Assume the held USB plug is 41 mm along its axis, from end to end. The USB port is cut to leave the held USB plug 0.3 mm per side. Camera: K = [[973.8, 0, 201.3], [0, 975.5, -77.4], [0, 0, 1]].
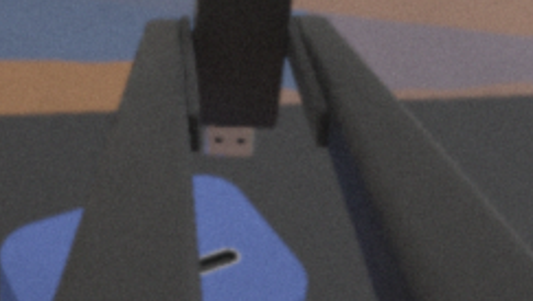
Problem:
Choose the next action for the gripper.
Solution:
Twist the held USB plug 26° counterclockwise, as seen from its top. Then slide it straight in.

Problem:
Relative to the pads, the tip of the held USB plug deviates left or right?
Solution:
Left

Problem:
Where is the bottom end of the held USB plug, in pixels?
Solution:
(227, 151)

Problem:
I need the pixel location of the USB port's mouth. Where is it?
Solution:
(214, 261)

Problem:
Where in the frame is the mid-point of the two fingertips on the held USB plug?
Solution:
(235, 29)

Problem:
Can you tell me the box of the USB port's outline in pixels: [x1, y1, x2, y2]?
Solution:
[192, 250, 237, 272]

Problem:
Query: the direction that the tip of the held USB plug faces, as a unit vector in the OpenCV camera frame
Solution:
[-0.07, 0.91, 0.42]

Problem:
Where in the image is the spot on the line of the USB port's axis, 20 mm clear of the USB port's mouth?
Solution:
(224, 170)

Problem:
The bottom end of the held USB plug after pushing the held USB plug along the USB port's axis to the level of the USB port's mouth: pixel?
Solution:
(216, 261)

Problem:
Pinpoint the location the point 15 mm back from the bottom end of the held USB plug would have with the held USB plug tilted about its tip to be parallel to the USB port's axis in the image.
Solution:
(235, 76)

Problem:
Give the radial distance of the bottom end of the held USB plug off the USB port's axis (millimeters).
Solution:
0.2
